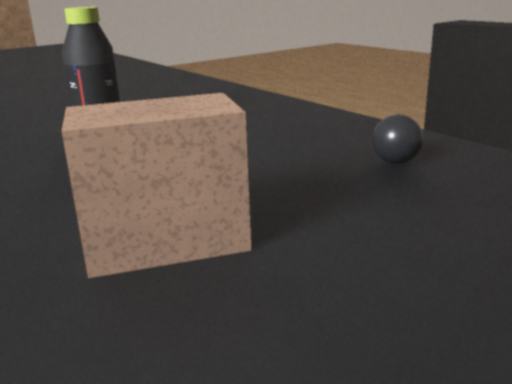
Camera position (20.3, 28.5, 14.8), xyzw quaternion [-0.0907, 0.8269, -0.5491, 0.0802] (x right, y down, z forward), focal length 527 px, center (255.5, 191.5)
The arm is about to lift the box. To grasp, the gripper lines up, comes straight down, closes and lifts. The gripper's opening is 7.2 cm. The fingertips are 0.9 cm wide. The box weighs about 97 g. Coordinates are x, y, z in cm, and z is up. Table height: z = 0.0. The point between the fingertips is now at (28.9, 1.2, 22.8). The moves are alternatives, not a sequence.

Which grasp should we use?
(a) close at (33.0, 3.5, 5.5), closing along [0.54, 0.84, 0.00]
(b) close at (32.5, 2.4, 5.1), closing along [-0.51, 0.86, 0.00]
(b)

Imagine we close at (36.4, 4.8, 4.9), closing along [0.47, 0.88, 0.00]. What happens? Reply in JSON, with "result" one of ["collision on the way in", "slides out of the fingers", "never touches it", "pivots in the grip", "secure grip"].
{"result": "collision on the way in"}

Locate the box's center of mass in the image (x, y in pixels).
(159, 179)

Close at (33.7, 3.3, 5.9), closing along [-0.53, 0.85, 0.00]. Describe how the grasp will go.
It's held firmly, and lifts cleanly.

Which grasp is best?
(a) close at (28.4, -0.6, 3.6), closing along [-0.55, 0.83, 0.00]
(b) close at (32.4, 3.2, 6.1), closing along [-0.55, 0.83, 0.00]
(b)

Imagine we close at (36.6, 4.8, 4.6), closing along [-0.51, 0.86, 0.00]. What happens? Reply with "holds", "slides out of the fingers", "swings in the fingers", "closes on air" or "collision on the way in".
holds

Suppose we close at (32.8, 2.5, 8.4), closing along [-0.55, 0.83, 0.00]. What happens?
The fingers miss it, and close on air.

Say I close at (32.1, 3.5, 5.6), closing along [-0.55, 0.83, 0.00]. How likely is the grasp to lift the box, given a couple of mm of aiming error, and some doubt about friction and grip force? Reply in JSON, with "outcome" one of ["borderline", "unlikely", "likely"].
{"outcome": "borderline"}
